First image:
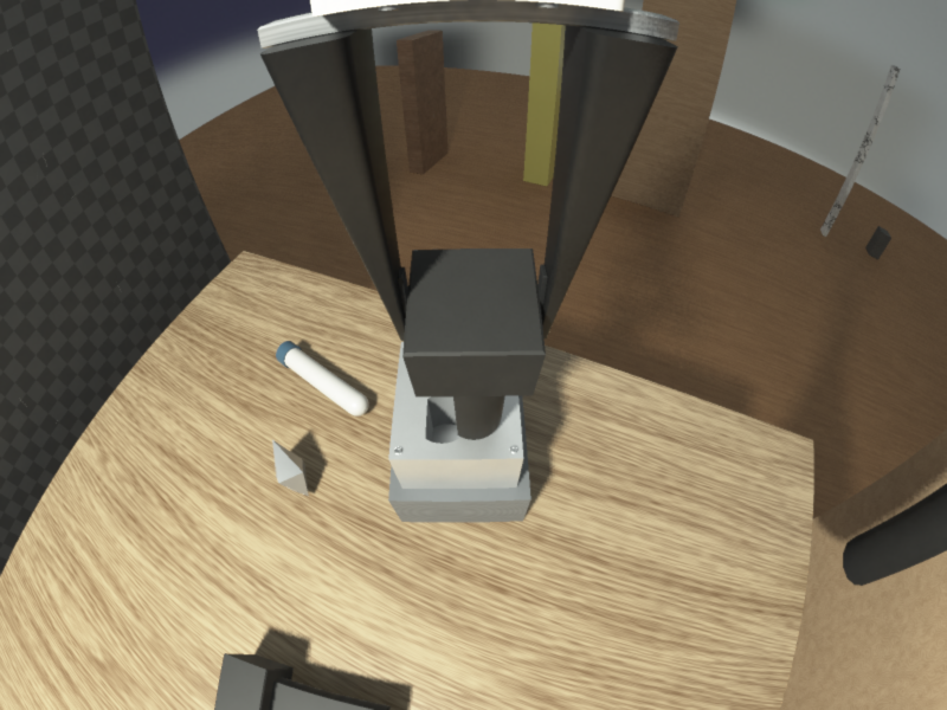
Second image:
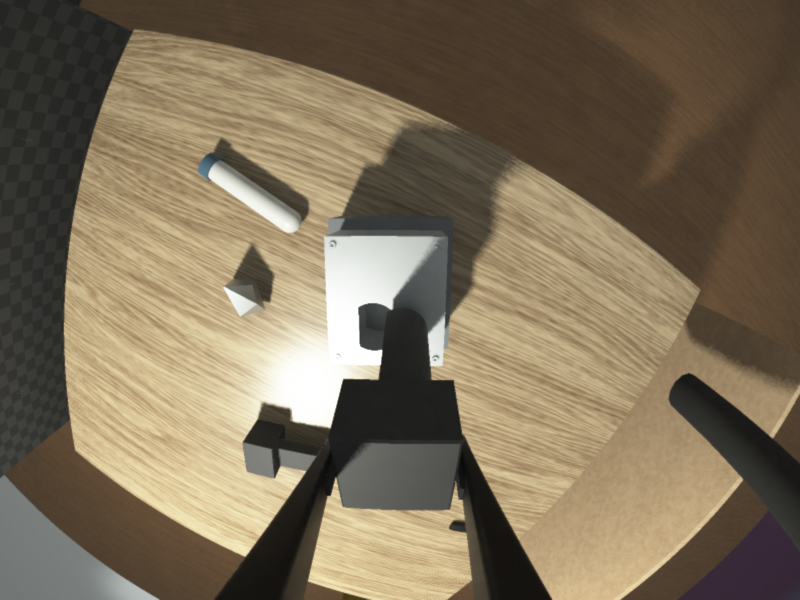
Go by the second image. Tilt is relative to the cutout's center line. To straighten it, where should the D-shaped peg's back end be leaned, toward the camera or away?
It should be leaned toward the camera.

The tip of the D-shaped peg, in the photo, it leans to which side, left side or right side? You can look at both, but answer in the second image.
left

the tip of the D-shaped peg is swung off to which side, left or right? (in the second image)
left

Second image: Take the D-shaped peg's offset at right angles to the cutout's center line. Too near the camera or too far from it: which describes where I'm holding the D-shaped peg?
Too near the camera.

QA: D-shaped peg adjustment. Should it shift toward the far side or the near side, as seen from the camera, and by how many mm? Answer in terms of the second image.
Far side, 4 mm

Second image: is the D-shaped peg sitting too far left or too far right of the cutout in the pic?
too far right

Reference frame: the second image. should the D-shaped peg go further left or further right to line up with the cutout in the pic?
further left

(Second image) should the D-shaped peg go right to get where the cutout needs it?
no
